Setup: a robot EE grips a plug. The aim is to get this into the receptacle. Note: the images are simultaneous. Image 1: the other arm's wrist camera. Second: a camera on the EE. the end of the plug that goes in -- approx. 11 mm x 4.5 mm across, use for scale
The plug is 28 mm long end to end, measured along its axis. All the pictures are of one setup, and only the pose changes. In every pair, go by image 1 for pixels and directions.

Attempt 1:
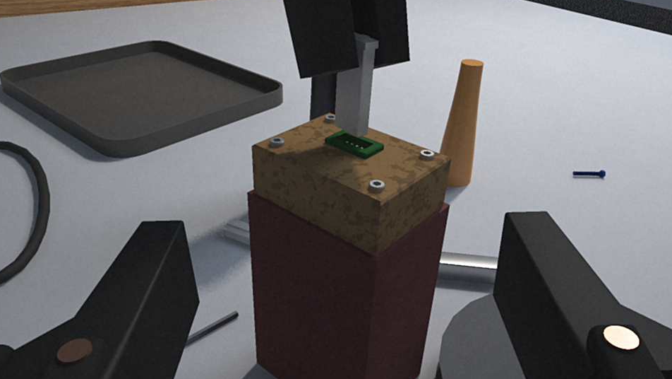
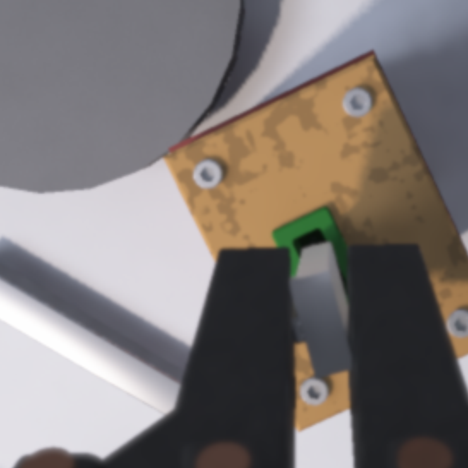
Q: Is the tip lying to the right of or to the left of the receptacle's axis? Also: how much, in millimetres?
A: 1.3 mm left

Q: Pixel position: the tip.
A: (350, 130)

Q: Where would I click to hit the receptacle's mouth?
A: (354, 140)

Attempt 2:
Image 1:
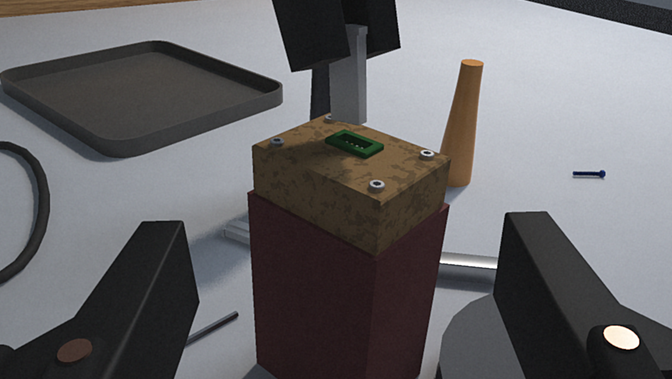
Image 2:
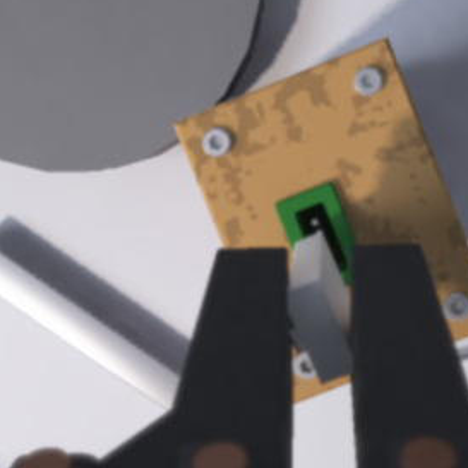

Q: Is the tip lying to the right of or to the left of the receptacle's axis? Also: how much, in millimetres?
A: 2.1 mm left

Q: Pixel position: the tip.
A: (348, 121)

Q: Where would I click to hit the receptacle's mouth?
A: (354, 140)

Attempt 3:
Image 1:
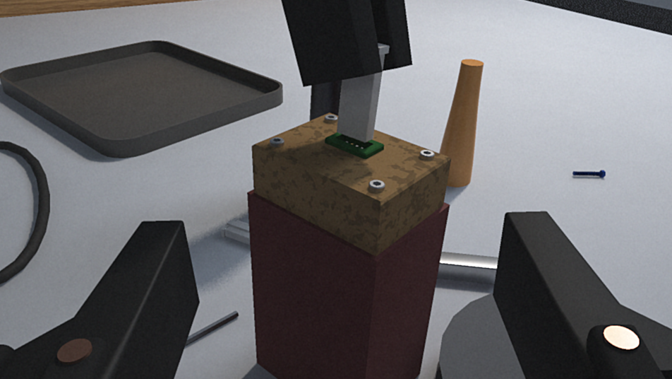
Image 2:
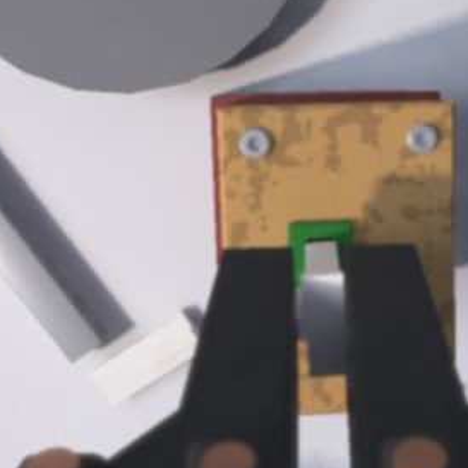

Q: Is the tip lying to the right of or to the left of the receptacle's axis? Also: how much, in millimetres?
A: 0.0 mm

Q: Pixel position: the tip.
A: (354, 136)

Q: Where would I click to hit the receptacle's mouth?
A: (354, 140)

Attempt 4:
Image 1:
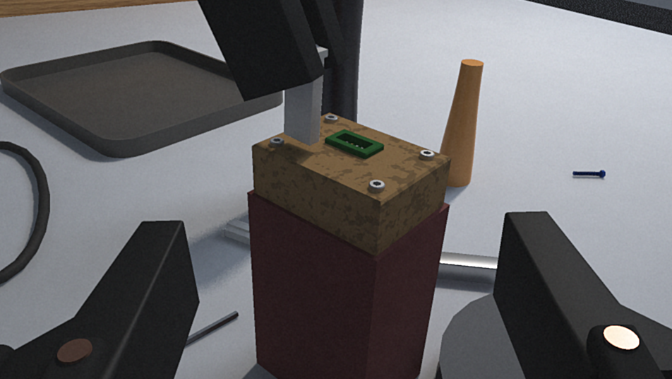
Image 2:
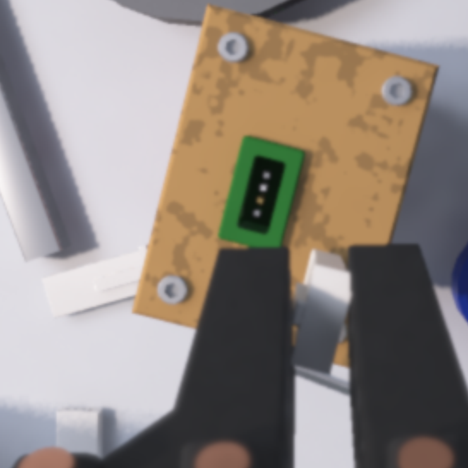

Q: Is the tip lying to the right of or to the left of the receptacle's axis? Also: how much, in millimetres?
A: 16.3 mm left

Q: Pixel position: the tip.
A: (301, 138)

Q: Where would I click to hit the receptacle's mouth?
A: (354, 140)

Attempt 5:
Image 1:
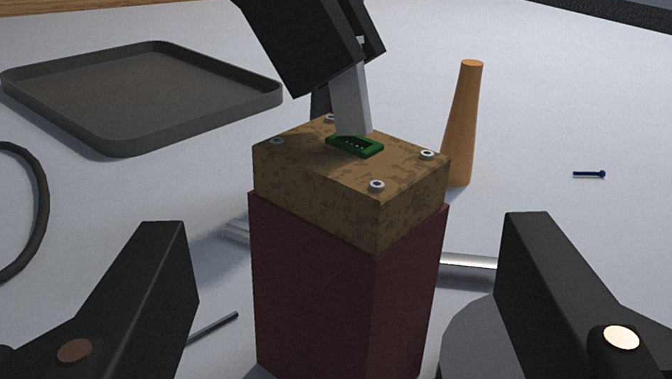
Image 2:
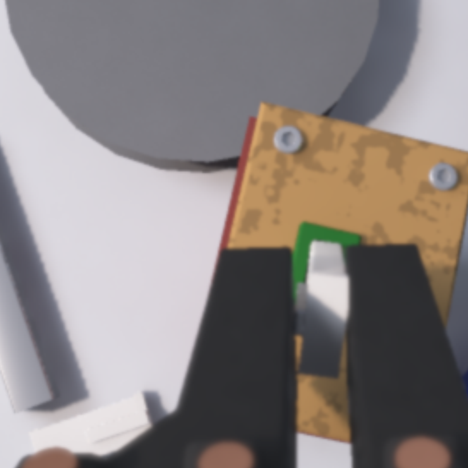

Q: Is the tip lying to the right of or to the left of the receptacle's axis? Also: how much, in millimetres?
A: 0.0 mm

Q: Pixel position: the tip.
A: (354, 134)

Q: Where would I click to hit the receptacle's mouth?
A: (354, 140)
